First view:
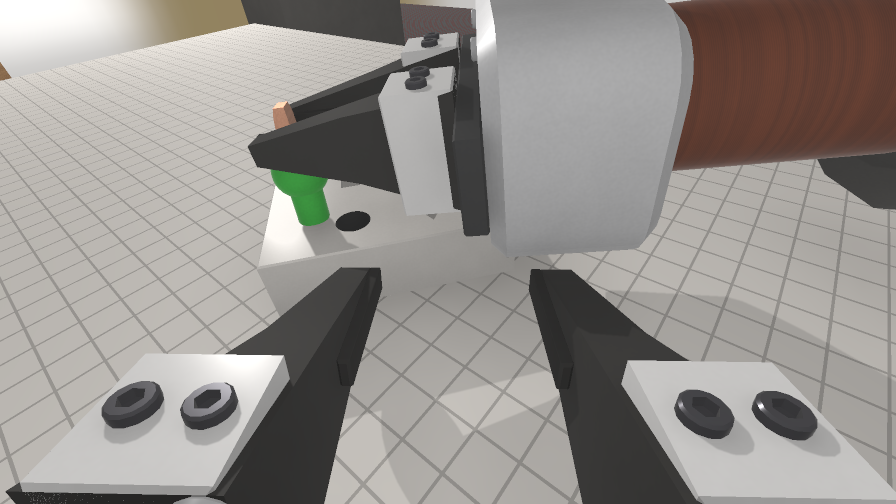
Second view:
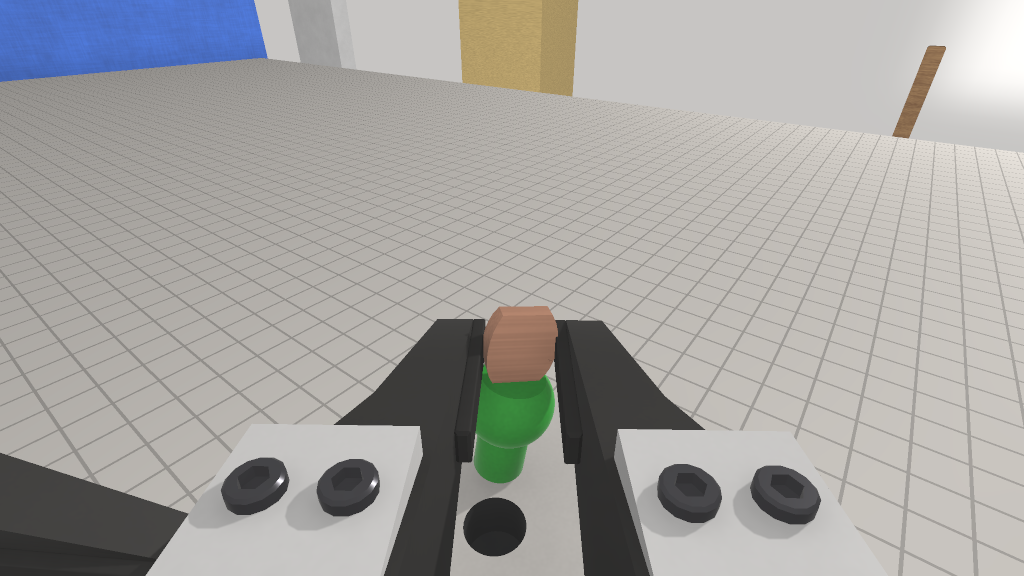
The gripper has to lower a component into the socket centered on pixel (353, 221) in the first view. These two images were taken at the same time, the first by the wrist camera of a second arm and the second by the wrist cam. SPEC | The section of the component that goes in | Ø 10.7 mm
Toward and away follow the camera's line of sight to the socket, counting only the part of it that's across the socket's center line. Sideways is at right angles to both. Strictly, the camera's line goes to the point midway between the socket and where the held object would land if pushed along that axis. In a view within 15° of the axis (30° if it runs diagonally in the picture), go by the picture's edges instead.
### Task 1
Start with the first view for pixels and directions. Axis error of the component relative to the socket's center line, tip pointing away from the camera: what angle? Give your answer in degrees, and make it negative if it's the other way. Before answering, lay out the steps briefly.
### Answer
Tip at (314, 218)
30 mm back along its center line: (288, 133)
If it were straight, that would be at (288, 138)
The difference has a component of 5.5 px away from the camera
At about 1.24 px/mm, that's 5.5 / 1.24 = 4.4 mm
Its top leans asin(4.4 / 30) = 8° that way, so its tip points toward the camera
=> -8
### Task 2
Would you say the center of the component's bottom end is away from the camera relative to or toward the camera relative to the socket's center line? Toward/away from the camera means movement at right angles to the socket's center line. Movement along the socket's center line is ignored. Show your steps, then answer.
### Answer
The first view: tip at (314, 218), socket at (353, 221)
The second view: tip at (498, 463), socket at (494, 525)
Let g be the gap along the axis, d the offset away from the first view's camera, and s the offset to the right in the first view
s ≈ -12.2 mm
In the first view it looks 3.8 mm out along the axis: 0.83 g + 0.56 d + 0.03 s = 3.8
In the second view it looks 1.1 mm across the axis (right is positive): 0.94 d + 0.34 s = 1.1
Solving: g = 1.3 mm, d = 5.6 mm
=> away
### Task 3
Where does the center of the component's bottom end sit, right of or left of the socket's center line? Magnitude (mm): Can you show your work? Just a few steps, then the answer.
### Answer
Tip at (314, 218), socket at (353, 221)
Gap along the axis ≈ 1.2 mm
Pushed straight in, it lands at (315, 221)
Its miss has a component of 35.9 px left
Scale that way ≈ 2.95 px/mm
Offset = 35.9 / 2.95 = 12.2 mm
=> left, 12.2 mm
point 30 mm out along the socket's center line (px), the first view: (332, 140)
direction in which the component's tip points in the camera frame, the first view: [0.10, 0.85, 0.51]
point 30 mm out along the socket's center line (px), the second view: (491, 412)
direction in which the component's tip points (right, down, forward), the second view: [-0.14, 0.87, 0.48]
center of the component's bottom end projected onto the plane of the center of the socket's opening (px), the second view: (498, 467)
